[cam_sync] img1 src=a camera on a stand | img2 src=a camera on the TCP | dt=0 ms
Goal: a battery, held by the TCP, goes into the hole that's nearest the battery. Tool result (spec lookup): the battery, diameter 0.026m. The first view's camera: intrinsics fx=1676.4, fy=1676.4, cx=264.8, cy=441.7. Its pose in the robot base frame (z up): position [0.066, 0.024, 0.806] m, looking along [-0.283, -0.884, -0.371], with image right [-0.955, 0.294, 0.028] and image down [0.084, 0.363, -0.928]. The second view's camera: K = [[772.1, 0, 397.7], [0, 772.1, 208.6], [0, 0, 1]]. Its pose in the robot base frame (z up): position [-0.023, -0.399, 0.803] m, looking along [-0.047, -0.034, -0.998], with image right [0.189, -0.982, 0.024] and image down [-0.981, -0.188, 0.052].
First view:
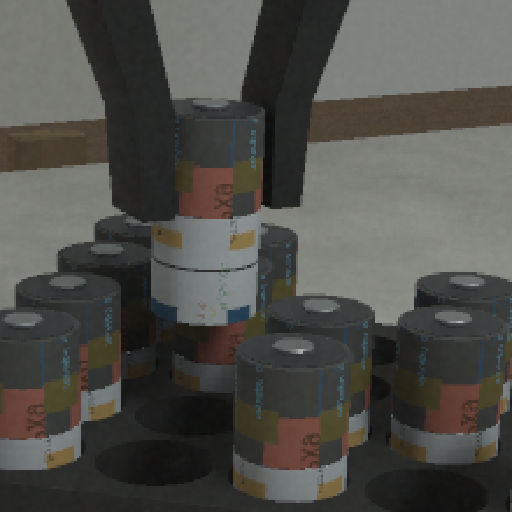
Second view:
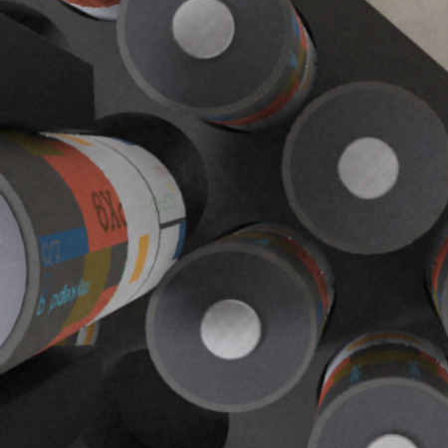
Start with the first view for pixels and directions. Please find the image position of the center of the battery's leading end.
[203, 310]

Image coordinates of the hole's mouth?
[190, 415]

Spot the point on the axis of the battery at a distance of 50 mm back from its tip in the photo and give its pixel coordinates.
[210, 107]

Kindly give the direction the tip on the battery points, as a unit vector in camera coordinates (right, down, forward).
[-0.05, 0.93, 0.38]

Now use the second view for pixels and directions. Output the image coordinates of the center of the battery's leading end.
[102, 220]

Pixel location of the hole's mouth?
[132, 186]

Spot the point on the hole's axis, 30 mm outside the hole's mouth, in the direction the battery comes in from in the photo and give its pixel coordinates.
[68, 191]

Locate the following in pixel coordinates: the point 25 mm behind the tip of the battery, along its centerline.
[26, 237]

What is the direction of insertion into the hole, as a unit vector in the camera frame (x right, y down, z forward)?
[-0.02, -0.05, 1.00]

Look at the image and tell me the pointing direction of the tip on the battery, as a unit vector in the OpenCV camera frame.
[-0.01, -0.07, 1.00]

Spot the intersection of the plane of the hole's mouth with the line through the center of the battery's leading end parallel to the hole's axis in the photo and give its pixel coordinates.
[151, 211]

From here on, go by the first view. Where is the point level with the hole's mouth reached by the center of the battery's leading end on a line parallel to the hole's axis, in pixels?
[201, 408]

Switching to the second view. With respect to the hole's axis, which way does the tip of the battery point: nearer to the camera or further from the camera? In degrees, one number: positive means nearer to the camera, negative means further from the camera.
1.0

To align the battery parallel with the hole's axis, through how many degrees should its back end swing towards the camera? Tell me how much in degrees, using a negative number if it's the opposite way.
1.0

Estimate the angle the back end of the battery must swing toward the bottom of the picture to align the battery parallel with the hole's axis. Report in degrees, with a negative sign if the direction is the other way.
-0.8

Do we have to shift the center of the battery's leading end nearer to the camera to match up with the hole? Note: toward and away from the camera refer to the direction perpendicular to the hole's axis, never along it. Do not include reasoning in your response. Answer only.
No

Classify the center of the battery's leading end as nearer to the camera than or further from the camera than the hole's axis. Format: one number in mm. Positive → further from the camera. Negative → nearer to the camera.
-3

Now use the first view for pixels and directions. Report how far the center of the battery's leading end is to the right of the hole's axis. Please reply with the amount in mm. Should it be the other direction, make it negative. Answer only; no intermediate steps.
3
